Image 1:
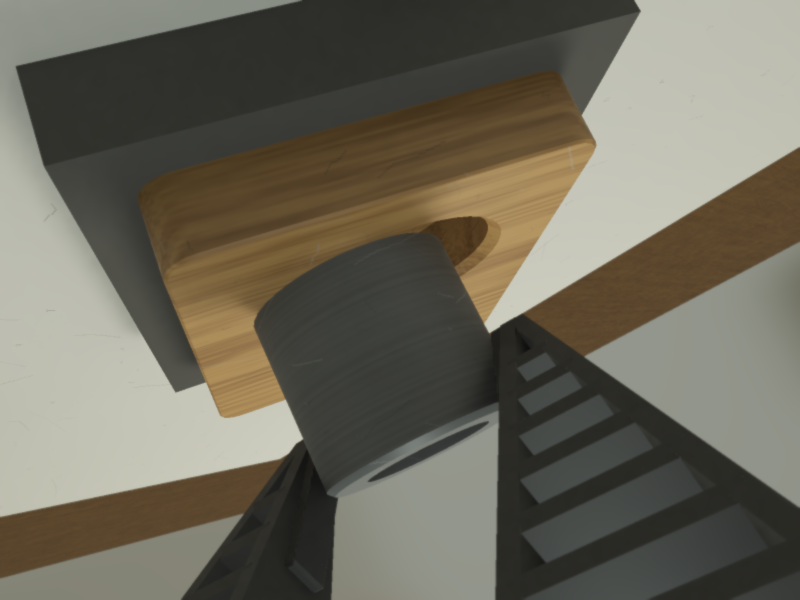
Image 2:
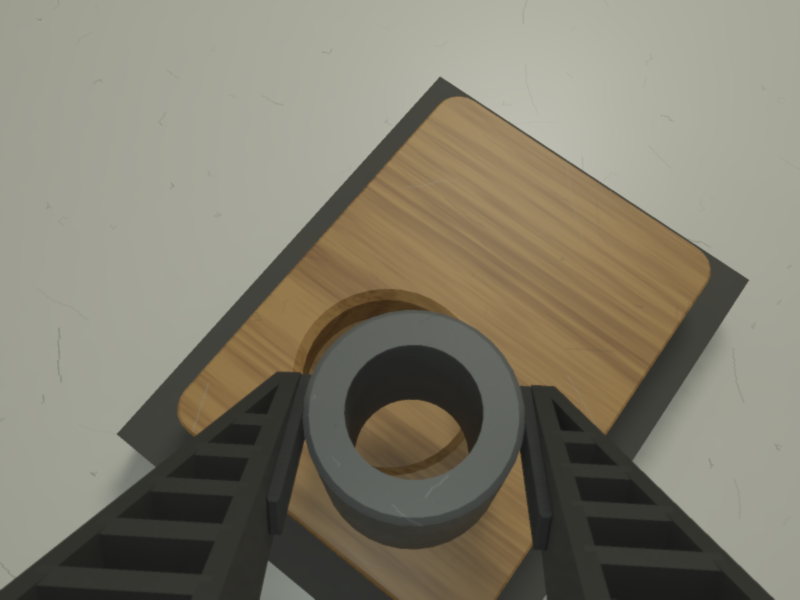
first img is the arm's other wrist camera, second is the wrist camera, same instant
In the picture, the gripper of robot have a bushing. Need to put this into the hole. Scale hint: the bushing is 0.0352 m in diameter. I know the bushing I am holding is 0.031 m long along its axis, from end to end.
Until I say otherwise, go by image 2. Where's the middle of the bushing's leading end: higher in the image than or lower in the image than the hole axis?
Lower

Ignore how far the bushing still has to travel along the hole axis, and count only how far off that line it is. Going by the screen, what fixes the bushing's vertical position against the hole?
Bring it higher
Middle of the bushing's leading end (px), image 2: [411, 454]
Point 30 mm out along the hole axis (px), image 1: [468, 418]
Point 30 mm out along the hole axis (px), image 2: [394, 332]
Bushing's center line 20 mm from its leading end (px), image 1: [399, 392]
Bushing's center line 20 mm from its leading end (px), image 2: [412, 427]
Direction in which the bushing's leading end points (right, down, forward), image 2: [0.00, 0.40, 0.91]
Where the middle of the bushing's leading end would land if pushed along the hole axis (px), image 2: [410, 457]
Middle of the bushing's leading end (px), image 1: [349, 288]

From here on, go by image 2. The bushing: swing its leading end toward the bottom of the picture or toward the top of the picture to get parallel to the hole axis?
Up

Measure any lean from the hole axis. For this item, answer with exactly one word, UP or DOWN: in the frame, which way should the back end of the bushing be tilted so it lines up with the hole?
DOWN

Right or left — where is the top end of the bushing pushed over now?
It is pushed over to the left.
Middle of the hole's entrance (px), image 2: [388, 378]
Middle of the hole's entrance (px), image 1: [405, 271]
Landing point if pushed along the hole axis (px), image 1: [342, 271]
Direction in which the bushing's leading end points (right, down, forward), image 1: [-0.43, -0.86, 0.26]

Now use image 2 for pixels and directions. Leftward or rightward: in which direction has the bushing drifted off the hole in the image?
Rightward

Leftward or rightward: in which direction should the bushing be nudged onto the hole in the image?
Leftward
